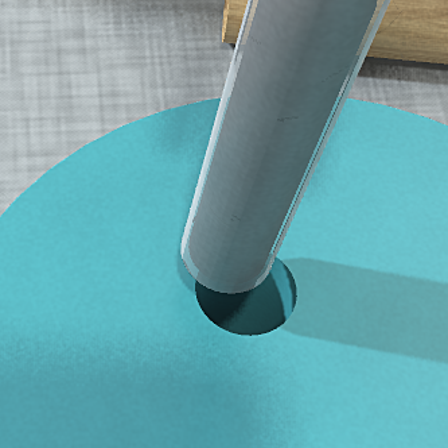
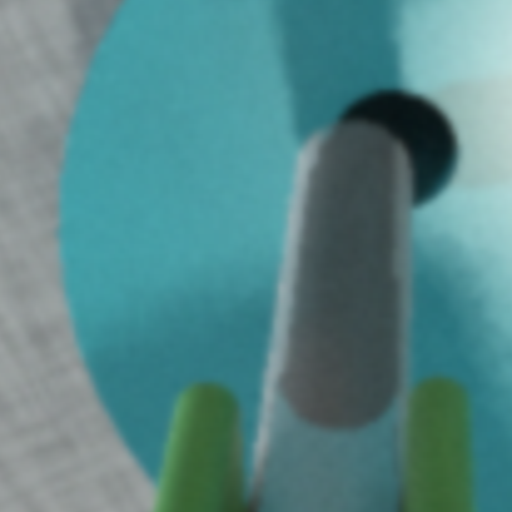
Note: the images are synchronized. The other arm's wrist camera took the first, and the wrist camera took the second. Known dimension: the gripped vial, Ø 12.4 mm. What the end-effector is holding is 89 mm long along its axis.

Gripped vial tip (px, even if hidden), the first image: (225, 255)
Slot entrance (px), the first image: (246, 289)
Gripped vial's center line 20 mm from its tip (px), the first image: (256, 171)
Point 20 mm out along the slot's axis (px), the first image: (268, 210)
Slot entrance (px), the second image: (394, 151)
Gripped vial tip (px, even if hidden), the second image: (353, 172)
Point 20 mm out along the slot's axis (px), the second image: (380, 220)
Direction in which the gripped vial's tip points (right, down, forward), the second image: [-0.02, -0.44, 0.90]
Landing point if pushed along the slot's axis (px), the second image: (359, 150)
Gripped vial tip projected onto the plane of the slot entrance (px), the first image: (219, 280)

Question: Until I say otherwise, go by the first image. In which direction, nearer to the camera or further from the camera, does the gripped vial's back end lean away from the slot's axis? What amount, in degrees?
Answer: 0°

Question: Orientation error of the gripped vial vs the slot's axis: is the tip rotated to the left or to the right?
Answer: Left

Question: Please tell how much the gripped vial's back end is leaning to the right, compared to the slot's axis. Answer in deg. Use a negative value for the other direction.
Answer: 4
